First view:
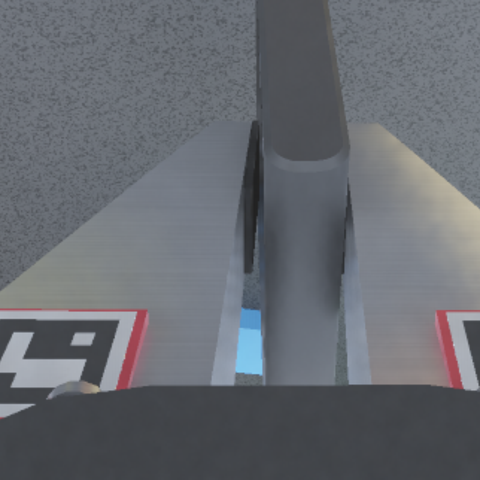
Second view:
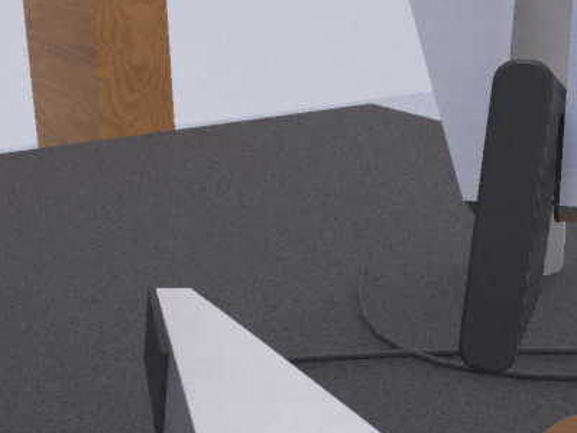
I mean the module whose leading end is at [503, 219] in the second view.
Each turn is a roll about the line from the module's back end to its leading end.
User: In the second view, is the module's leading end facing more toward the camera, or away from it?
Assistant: Toward

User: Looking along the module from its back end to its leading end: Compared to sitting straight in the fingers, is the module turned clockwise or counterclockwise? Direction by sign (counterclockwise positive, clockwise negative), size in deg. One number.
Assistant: 4

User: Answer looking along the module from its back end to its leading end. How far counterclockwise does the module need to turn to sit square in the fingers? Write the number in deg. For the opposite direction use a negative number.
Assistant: -4

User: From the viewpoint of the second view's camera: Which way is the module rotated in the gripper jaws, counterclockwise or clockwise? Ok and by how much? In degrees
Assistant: Clockwise, 4°
